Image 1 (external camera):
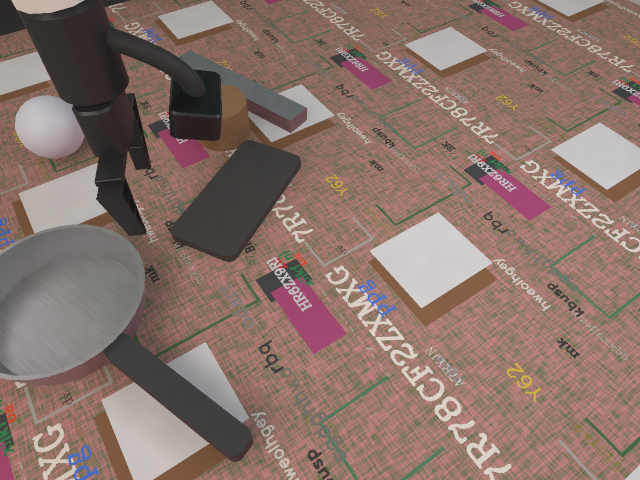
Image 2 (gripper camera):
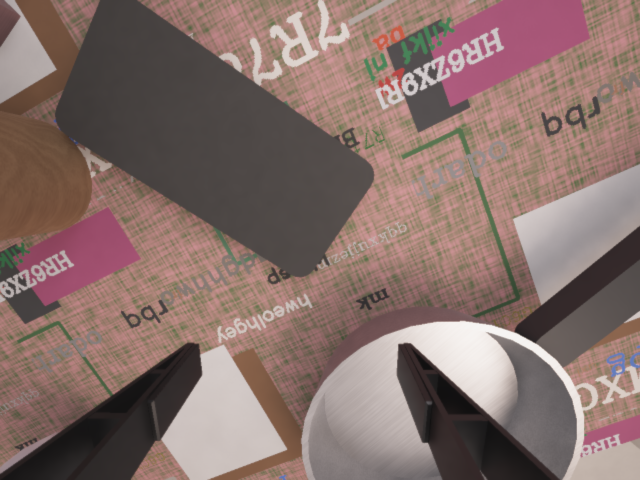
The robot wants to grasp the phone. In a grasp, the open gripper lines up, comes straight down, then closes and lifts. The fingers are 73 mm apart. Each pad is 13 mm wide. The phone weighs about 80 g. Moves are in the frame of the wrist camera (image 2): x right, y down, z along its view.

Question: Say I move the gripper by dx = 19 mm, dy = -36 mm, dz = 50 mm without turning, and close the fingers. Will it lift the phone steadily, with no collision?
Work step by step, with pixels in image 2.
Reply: Open fingertips: (275, 255) and (404, 255)
Their height above the table: 4 mm
Way in: a finger hits the phone at (272, 247).
Answer: No.

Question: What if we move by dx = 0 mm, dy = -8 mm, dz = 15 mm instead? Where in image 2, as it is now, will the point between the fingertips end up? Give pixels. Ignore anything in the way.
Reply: (301, 323)

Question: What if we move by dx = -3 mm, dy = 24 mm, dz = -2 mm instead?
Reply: (288, 427)

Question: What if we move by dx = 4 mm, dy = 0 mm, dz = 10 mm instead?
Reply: (309, 347)

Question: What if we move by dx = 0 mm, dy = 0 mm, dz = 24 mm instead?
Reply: (302, 335)

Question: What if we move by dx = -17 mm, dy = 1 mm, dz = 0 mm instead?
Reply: (252, 360)
